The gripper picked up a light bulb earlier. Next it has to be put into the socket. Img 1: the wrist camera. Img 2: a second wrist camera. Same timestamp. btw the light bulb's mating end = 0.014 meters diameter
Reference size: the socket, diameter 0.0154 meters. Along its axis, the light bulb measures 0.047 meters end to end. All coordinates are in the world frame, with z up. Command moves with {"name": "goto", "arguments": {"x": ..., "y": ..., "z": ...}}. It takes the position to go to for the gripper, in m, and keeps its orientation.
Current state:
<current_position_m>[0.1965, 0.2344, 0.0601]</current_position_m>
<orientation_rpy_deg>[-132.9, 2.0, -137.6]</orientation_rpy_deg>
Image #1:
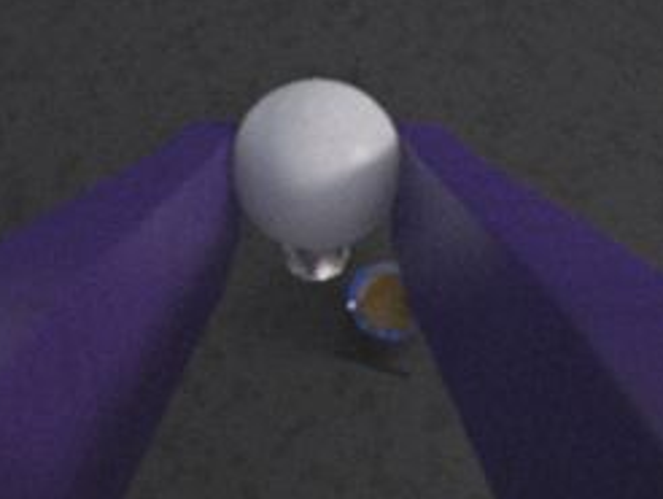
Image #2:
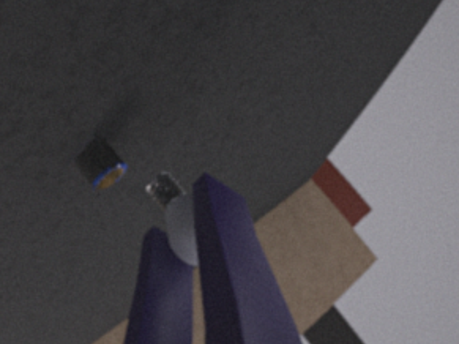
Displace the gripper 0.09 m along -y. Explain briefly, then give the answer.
Now at [0.1965, 0.2344, 0.0601]
Move by [0.0000, -0.0900, 0.0000]
x: 0.1965 + 0.0000 = 0.1965
y: 0.2344 - 0.0900 = 0.1444
z: 0.0601 + 0.0000 = 0.0601
Answer: {"name": "goto", "arguments": {"x": 0.1965, "y": 0.1444, "z": 0.0601}}
